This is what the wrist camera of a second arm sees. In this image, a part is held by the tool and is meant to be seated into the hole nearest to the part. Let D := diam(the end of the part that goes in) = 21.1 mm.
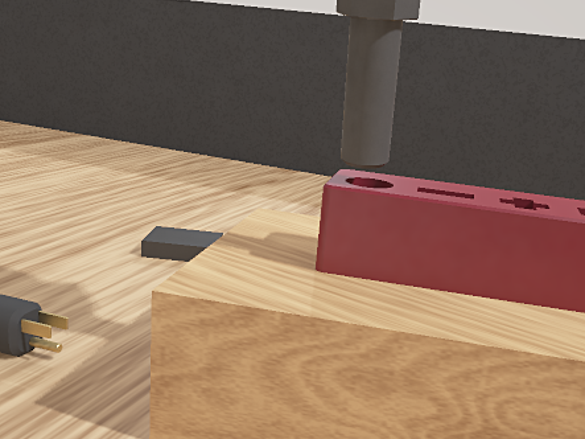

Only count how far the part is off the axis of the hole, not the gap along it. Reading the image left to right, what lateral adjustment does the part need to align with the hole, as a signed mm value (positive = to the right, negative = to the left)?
+3.2 mm
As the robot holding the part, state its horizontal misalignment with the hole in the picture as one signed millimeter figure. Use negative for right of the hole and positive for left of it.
+3.2 mm
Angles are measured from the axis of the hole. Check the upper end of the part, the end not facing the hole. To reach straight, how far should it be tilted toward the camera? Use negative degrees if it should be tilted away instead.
-6°
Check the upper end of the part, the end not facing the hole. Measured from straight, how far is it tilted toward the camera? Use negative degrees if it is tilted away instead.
6°
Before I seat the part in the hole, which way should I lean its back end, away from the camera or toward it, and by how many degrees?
Away from the camera, by 6 degrees.
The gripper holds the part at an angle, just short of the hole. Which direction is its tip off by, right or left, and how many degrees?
Right, 2 degrees
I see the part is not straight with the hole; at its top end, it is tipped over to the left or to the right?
It is tipped to the left.
